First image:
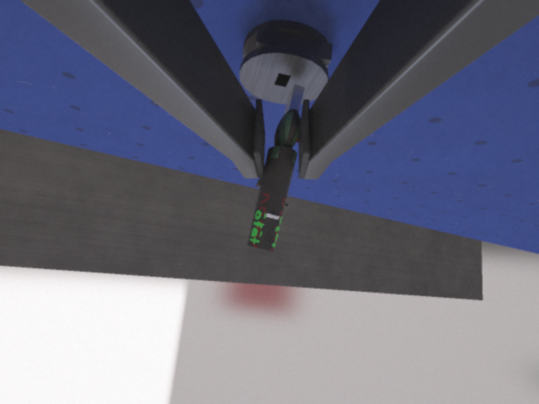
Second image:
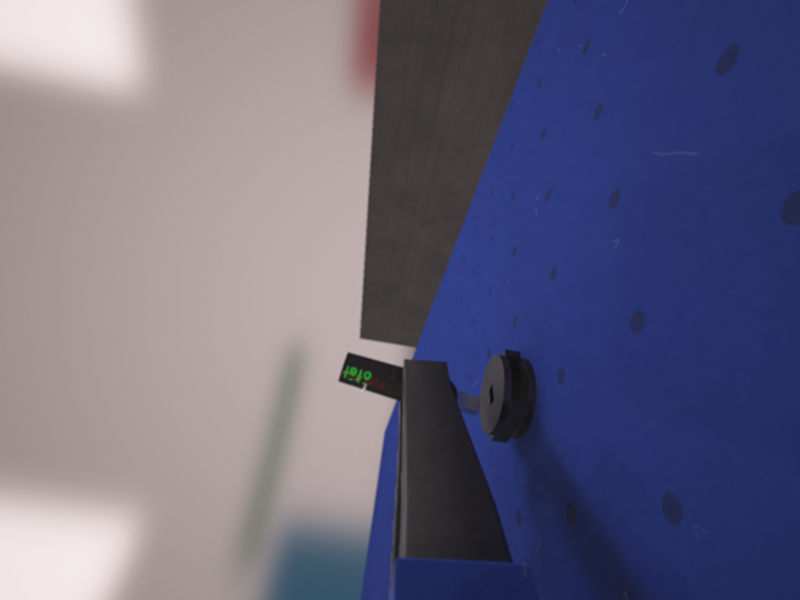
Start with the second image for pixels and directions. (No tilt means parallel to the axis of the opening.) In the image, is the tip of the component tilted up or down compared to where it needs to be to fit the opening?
down

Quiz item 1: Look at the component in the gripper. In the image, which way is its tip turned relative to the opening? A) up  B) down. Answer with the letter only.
B

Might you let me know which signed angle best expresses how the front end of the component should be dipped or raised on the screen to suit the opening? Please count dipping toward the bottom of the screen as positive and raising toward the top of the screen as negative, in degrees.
-7°

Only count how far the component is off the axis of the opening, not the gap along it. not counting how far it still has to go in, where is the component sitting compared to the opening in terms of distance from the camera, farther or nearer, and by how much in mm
farther, 2 mm

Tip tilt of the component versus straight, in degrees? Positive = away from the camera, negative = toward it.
+2°

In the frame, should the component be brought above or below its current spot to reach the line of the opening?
Above

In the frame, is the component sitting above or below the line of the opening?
Below

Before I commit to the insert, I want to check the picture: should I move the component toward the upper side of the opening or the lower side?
Move it toward the upper side in the picture.
